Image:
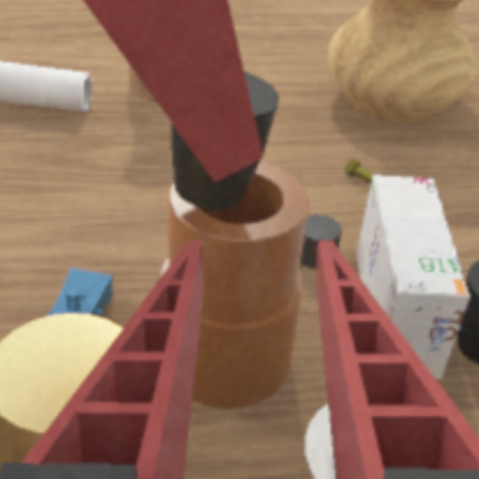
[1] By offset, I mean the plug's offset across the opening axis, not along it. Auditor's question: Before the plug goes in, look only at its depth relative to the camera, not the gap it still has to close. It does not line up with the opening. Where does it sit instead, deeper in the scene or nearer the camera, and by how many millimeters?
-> Nearer the camera, 6 mm
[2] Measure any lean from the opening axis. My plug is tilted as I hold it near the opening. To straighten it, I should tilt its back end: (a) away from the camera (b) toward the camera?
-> b
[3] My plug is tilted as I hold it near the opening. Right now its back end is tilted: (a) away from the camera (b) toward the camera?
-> a
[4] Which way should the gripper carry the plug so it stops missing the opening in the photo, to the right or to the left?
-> It should carry it to the right.
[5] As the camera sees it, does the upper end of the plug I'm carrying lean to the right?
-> Yes
